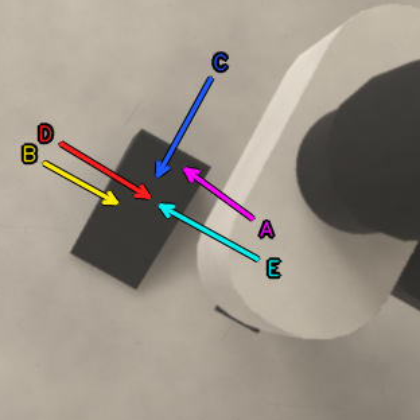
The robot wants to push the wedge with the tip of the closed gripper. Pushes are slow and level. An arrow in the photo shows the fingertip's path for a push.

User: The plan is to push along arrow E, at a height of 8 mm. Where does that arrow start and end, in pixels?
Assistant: From [257, 258] to [161, 206]

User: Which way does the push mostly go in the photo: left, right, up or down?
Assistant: left

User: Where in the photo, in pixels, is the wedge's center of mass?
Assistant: [146, 195]

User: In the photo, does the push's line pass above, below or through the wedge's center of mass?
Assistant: Through it

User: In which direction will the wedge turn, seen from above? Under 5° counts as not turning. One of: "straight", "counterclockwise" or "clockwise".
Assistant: straight
